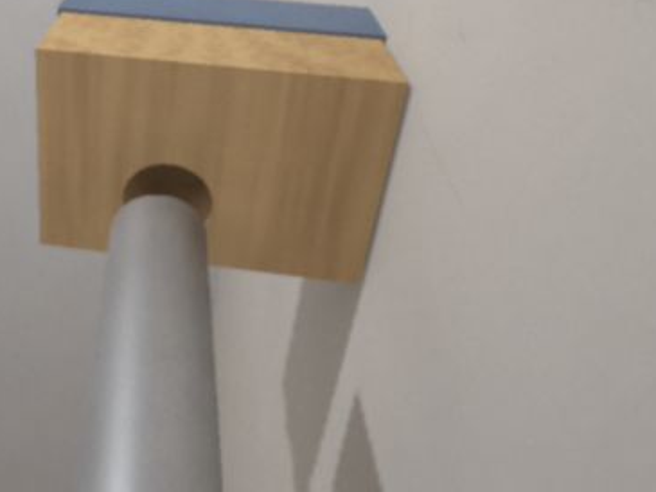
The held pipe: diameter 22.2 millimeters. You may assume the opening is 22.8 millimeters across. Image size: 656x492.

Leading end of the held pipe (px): (158, 234)
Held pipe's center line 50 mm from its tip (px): (149, 446)
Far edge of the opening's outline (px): (161, 238)
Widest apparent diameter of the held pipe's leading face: 96 px
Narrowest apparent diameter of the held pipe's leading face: 75 px
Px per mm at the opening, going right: 4.0
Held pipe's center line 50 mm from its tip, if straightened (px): (126, 440)
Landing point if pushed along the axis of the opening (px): (163, 198)
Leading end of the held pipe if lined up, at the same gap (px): (162, 238)
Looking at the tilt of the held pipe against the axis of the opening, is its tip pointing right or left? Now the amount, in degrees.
Left, 4.3°
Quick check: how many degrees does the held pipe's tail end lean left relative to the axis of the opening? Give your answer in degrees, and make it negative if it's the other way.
-4.3
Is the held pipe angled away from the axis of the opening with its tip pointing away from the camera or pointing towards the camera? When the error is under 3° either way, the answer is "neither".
neither
